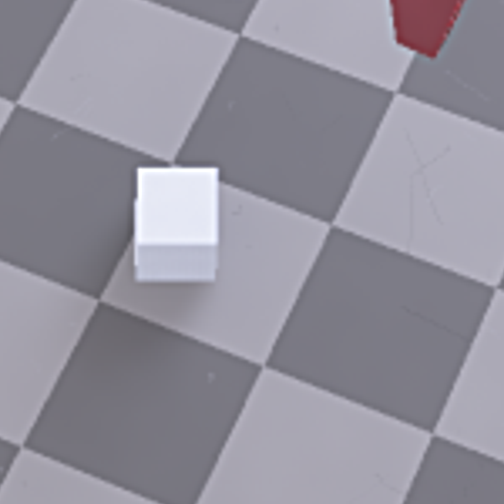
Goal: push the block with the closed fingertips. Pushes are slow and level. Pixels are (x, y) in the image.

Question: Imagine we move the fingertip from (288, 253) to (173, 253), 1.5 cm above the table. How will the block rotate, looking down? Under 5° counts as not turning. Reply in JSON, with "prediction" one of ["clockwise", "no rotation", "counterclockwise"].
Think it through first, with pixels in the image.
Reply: In the image, it goes mostly left.
The center of mass is at (176, 224). Projected to the push's height, it's at (176, 218).
The push's line passes below the center of mass.
Pushing left, below the center of mass, turns it clockwise.
Answer: {"prediction": "clockwise"}
